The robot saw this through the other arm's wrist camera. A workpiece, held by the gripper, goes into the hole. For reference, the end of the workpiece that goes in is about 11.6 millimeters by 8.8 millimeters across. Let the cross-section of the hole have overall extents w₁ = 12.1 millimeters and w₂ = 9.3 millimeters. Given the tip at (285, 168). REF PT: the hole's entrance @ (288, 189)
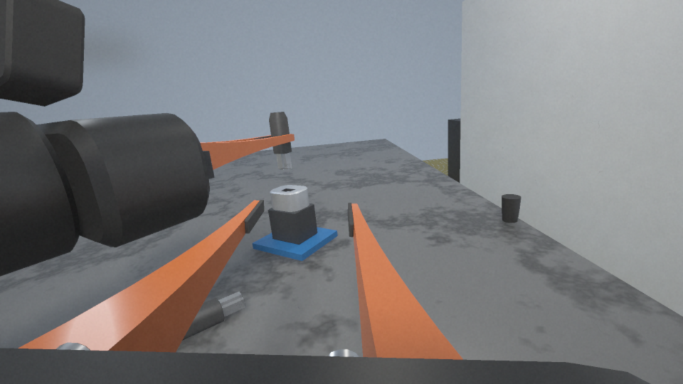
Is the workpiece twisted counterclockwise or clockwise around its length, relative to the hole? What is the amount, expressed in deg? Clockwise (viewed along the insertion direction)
Unclear from this view: somewhere between 9° clockwise and 29° counterclockwise. A closer look or another angle would help.
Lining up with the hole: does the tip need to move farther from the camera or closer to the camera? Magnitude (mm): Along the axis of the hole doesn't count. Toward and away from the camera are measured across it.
Unclear from this view: probably between 12.0 mm closer and 5.0 mm farther. I'd look again from closer, or from another side.
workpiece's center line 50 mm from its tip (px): (277, 114)
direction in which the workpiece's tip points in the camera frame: [0.09, 0.96, 0.27]
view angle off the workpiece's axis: 80°
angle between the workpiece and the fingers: 90°
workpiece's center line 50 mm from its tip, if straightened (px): (277, 114)
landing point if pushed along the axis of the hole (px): (288, 189)
